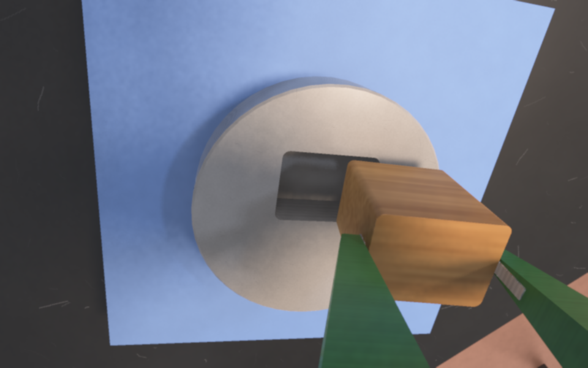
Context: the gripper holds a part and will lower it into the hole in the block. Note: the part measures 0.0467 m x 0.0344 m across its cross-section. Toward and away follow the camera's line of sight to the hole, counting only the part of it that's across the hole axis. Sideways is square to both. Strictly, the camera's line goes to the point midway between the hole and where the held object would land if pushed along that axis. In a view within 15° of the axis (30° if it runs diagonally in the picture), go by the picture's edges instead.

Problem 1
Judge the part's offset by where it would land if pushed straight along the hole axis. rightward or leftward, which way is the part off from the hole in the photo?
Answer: rightward
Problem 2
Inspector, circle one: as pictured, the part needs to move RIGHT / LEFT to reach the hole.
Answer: Left
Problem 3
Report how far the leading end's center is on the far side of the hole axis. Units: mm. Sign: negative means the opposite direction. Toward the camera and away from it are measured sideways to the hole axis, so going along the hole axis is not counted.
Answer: 18.8
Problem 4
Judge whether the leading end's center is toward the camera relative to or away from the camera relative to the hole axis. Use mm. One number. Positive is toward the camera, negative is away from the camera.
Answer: -18.8
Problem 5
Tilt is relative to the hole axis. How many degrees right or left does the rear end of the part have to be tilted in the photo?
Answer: 5.6° right.
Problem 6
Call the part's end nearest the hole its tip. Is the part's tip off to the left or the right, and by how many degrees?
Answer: The right, 5.6°
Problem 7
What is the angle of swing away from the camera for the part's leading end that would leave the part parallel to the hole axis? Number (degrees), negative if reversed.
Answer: -5.6
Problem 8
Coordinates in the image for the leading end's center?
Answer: (389, 198)
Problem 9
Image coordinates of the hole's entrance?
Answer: (327, 189)
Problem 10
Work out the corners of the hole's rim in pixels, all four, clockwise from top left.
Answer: (283, 150), (381, 158), (365, 223), (274, 219)
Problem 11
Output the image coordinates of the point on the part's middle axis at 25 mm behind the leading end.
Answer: (406, 224)
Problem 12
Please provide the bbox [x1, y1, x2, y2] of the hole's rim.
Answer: [274, 150, 381, 223]
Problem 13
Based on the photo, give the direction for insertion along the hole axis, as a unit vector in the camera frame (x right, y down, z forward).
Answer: [-0.18, -0.41, 0.90]
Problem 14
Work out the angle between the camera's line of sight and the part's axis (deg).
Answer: 30.8
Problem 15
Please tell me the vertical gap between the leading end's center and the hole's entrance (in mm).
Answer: 10.7
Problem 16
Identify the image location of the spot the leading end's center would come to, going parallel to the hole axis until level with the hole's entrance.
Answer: (380, 189)
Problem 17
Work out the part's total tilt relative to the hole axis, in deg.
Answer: 7.9
